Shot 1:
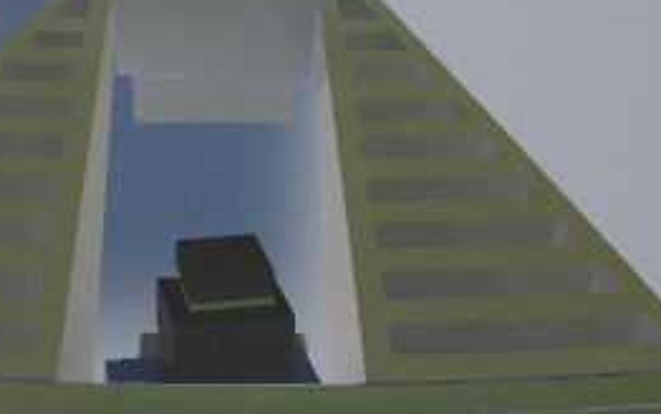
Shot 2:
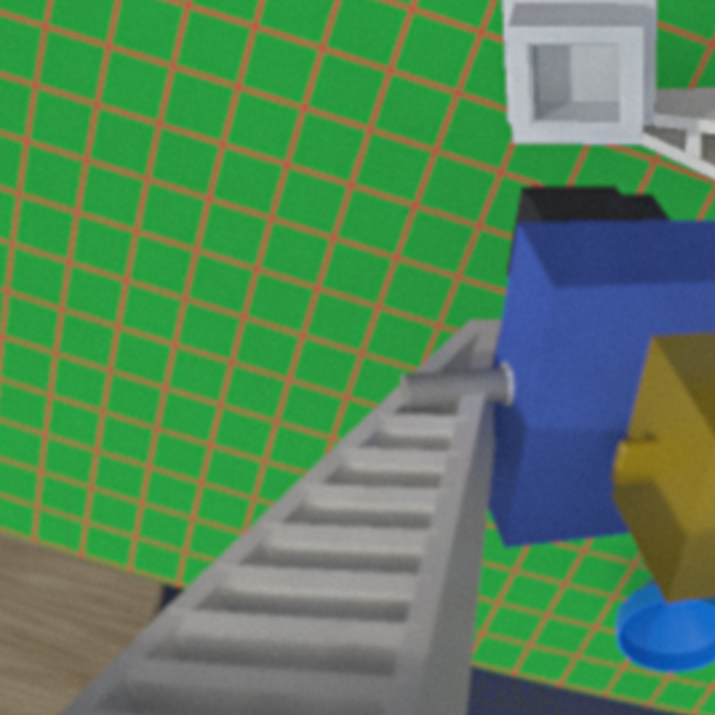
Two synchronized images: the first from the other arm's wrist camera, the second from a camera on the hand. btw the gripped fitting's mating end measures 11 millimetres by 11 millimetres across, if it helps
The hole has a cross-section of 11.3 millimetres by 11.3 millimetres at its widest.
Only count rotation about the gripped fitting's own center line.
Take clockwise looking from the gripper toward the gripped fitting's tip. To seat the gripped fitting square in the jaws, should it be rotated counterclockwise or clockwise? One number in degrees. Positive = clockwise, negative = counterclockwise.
-12

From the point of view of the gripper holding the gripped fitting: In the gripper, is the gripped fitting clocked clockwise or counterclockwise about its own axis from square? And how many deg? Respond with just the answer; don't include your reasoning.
clockwise, 12°

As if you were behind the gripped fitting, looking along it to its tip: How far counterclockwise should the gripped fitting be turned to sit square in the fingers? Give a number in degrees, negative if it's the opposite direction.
12
